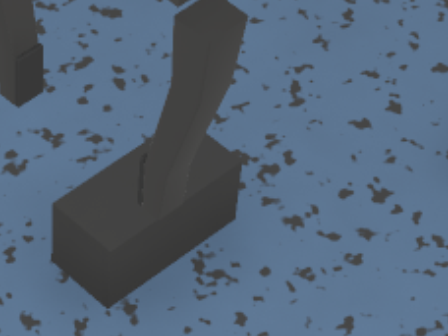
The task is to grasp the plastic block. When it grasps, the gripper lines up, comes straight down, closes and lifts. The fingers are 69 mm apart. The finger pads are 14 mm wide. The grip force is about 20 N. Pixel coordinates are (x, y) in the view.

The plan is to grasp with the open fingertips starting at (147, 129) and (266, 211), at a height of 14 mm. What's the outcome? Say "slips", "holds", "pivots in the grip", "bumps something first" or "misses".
holds
